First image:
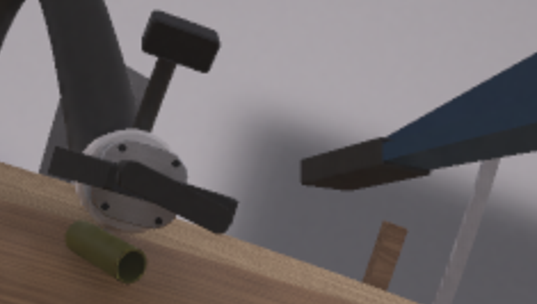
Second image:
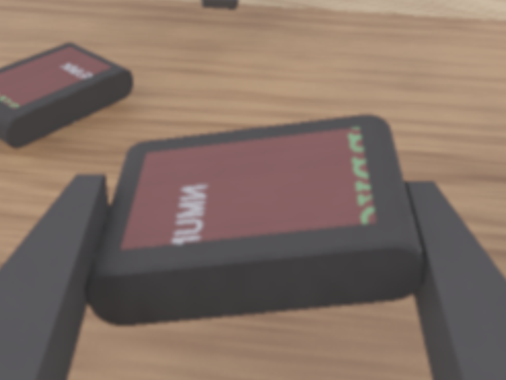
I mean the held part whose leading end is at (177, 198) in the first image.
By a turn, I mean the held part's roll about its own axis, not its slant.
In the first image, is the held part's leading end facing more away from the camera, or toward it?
Toward

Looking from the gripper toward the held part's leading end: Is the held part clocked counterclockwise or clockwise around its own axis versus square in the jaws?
Counterclockwise

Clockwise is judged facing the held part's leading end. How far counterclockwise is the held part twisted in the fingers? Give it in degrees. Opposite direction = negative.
-10.5

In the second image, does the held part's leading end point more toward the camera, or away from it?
Away

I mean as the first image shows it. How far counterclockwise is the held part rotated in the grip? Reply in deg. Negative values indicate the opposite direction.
-10.5
